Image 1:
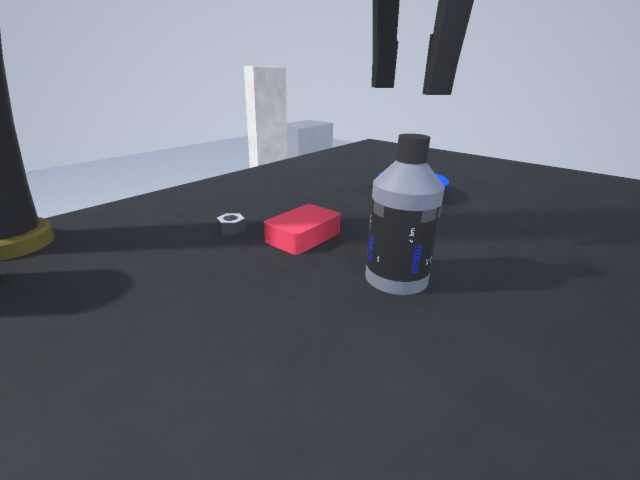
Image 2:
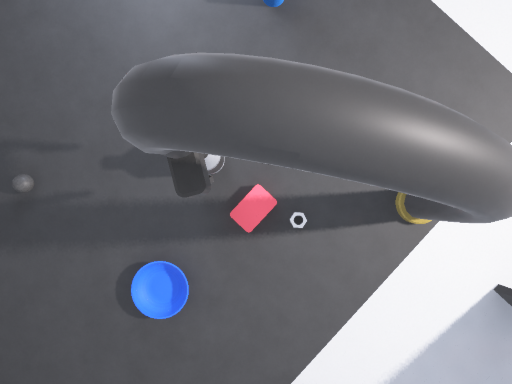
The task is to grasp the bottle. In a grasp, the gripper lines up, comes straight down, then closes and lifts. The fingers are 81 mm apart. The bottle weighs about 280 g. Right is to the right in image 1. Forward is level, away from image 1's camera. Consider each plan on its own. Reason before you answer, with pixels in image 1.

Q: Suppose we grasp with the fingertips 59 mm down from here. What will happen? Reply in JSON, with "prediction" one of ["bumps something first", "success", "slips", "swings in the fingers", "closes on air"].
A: Open fingertips: (379, 148) and (422, 168)
Their height above the table: 125 mm
Way in: clear.
The fingers overlap it by 22 mm from their tips.
Width at the pads: 29 mm
Once gripped, the pads press on it head-on.
Weight: about 280 g
Center of mass: (403, 225), 6 mm horizontally from the middle of where it's gripped
The pads can hold that.
Answer: {"prediction": "success"}

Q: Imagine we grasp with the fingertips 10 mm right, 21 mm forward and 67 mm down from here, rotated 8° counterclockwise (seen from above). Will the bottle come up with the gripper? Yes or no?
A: Open fingertips: (380, 152) and (431, 170)
Their height above the table: 118 mm
Way in: a finger hits the bottle at (428, 138).
Answer: No

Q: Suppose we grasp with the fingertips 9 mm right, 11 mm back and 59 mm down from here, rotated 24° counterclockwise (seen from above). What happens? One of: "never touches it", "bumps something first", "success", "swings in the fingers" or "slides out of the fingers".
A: Open fingertips: (376, 152) and (451, 168)
Their height above the table: 126 mm
Way in: clear.
The fingers overlap it by 22 mm from their tips.
Width at the pads: 27 mm
Once gripped, the pads press on it head-on.
Weight: about 280 g
Center of mass: (403, 225), 1 mm horizontally from the middle of where it's gripped
The pads can hold that.
Answer: success

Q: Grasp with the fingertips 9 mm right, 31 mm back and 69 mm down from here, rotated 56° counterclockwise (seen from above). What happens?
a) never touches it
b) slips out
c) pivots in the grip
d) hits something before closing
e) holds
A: Open fingertips: (369, 172) and (462, 181)
Their height above the table: 116 mm
Way in: clear.
The fingers overlap it by 32 mm from their tips.
They meet a corner or a slope.
That's too steep for friction to hold.
Answer: b

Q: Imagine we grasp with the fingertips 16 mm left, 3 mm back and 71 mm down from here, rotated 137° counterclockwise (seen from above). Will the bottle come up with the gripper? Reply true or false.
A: Open fingertips: (368, 181) and (392, 161)
Their height above the table: 113 mm
Way in: clear.
The fingers overlap it by 8 mm from their tips.
They meet a corner or a slope.
That's too steep for friction to hold.
Answer: false
